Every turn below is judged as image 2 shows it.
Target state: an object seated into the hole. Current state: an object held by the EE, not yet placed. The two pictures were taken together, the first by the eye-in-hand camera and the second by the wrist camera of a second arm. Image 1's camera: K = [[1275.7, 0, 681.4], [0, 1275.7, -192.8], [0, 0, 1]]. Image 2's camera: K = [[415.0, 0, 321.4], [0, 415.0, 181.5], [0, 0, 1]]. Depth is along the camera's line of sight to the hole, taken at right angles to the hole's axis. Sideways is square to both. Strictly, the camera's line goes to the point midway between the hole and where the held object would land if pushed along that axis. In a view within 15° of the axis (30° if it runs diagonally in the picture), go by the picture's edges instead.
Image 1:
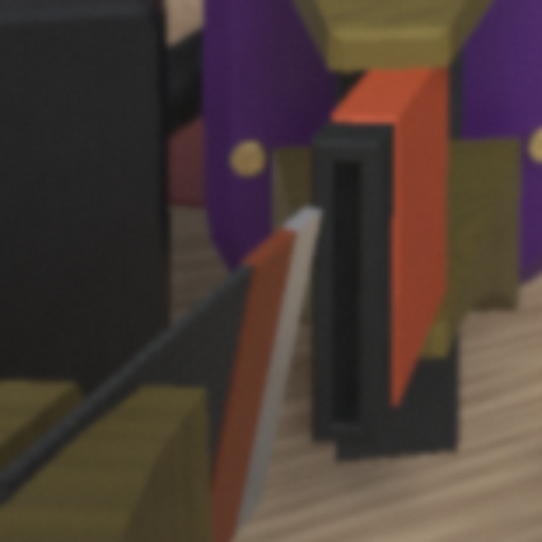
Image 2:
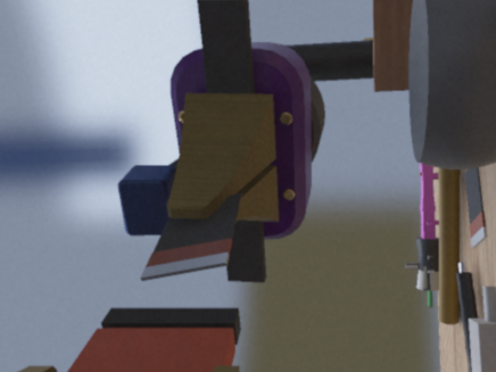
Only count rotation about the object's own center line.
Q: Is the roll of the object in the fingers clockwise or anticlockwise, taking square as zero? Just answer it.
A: Anticlockwise
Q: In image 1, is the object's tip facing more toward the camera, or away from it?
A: Away
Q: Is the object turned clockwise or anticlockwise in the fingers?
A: Anticlockwise
